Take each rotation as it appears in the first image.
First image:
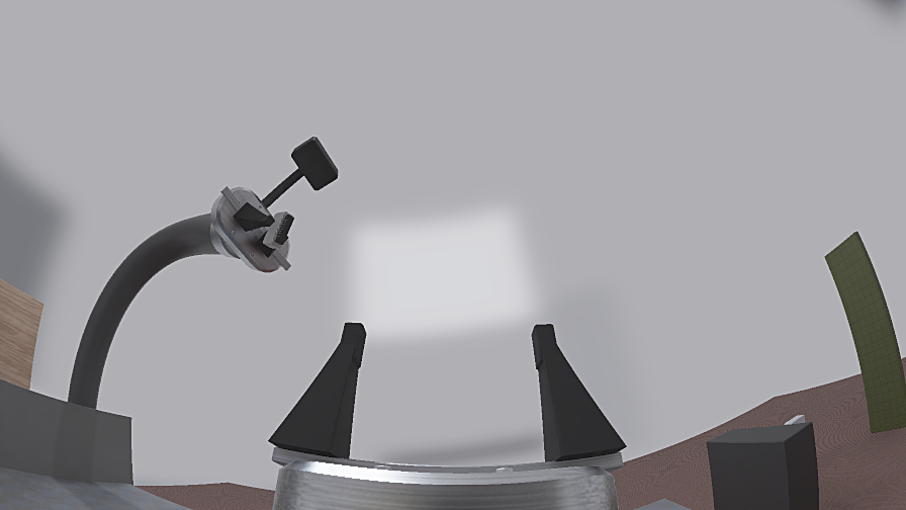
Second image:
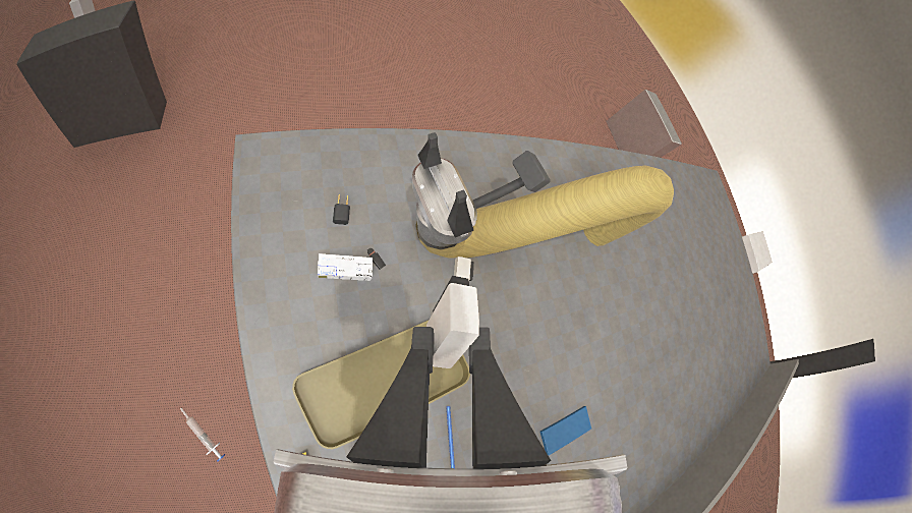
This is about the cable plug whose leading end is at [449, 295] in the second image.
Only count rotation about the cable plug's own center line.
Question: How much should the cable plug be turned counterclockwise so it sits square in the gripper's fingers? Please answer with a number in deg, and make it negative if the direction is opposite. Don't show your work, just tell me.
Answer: -20
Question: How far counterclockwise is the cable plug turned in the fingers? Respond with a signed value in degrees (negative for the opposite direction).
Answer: 20
